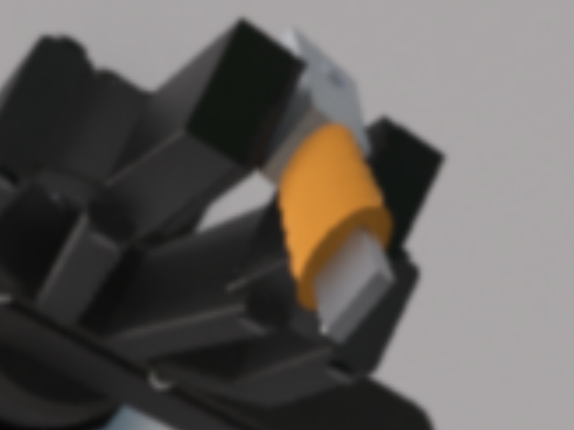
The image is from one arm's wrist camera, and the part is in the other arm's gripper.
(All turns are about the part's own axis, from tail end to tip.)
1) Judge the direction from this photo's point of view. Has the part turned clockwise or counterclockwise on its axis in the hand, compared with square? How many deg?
Clockwise, 7°
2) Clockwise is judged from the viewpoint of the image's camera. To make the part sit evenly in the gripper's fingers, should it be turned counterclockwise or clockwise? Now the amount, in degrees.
Counterclockwise, 7°
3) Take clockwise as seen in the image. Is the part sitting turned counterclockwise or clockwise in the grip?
Clockwise
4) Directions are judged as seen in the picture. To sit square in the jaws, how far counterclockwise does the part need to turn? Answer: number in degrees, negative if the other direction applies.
7
